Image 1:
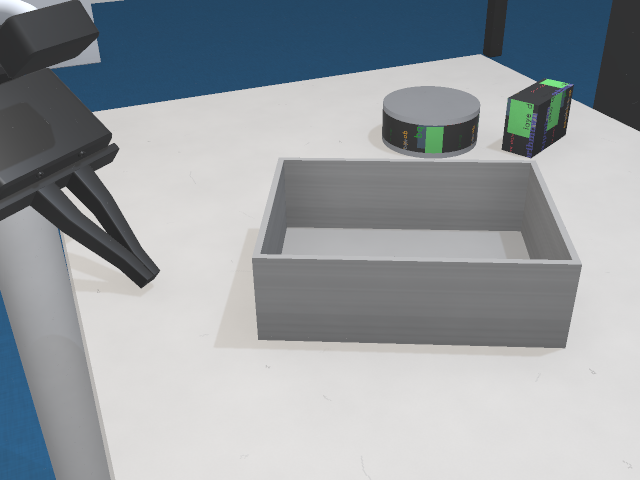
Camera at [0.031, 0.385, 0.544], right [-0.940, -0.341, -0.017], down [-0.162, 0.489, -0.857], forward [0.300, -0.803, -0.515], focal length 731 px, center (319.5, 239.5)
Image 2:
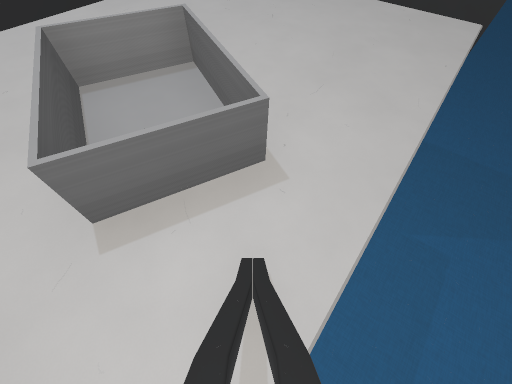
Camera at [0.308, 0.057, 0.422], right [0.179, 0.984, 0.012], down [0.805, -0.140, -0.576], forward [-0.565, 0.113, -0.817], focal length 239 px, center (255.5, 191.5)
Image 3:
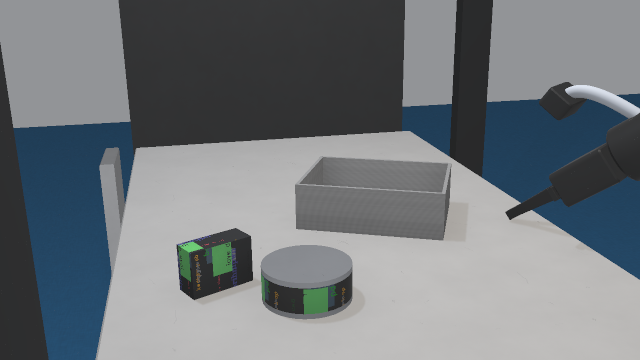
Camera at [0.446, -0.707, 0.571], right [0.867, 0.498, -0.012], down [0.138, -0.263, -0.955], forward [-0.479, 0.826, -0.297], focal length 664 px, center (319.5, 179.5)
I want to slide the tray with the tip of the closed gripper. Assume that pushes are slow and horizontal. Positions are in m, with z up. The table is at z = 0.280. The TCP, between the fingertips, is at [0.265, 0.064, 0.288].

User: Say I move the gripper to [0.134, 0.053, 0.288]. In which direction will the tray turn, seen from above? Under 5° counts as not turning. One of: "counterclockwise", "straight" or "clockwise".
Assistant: counterclockwise

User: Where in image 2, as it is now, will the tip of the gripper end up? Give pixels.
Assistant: [214, 120]

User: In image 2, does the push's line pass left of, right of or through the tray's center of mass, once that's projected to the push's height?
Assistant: Right of it
